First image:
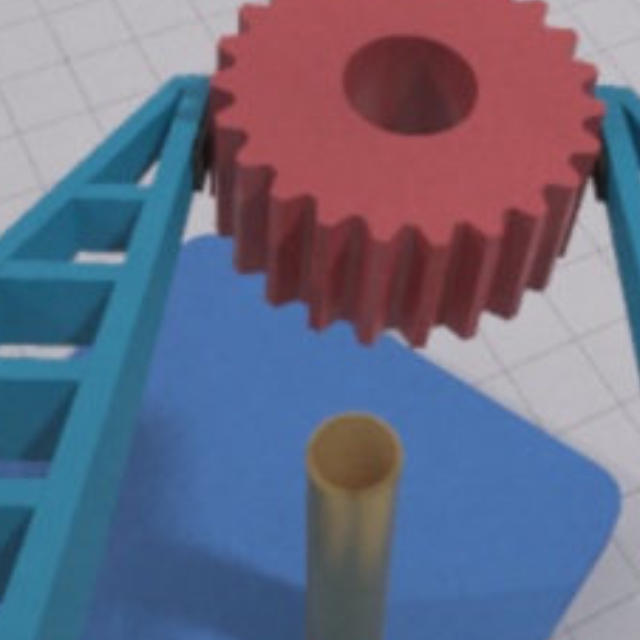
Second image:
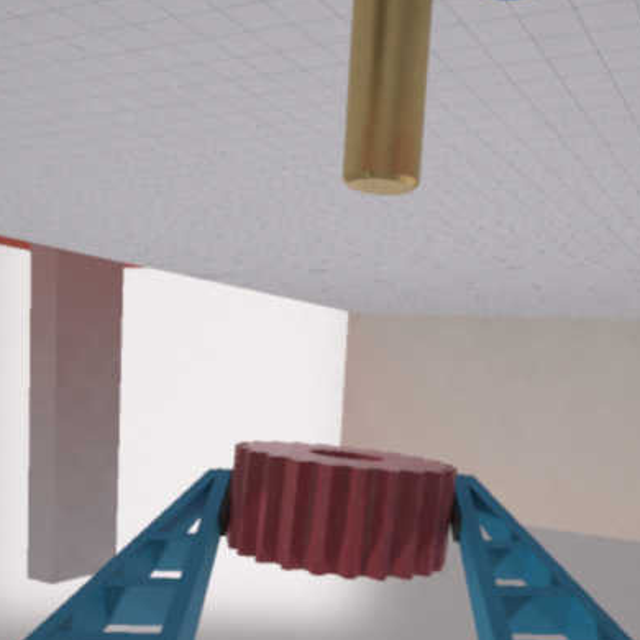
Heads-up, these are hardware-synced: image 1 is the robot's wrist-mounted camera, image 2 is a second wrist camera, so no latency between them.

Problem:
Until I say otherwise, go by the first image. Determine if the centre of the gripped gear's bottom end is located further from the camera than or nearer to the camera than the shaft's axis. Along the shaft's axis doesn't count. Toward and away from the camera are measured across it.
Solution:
further
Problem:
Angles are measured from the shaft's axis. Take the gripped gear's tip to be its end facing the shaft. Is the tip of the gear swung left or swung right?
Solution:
It's swung left.
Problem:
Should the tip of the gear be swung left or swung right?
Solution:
It should be swung right.
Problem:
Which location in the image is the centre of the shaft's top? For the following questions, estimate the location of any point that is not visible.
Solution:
[354, 452]
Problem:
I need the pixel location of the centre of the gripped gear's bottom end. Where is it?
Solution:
[393, 193]
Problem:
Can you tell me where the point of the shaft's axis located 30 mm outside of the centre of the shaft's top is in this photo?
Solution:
[362, 311]
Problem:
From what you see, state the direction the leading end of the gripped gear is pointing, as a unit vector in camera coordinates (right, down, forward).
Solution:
[-0.12, 0.66, 0.74]
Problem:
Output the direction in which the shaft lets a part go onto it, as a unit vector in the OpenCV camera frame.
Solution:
[-0.07, 0.66, 0.75]
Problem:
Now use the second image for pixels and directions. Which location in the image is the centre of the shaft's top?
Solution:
[380, 187]
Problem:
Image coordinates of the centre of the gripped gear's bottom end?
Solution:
[346, 455]
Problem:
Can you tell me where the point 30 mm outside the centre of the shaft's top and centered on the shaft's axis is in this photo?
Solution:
[367, 390]
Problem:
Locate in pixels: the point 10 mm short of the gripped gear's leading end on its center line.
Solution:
[340, 515]
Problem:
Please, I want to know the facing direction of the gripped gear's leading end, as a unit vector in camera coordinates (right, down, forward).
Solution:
[0.11, -0.98, -0.13]
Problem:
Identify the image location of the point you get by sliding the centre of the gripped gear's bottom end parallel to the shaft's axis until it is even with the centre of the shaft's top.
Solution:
[363, 196]
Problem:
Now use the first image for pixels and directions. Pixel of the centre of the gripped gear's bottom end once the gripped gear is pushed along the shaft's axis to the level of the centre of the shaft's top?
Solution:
[377, 400]
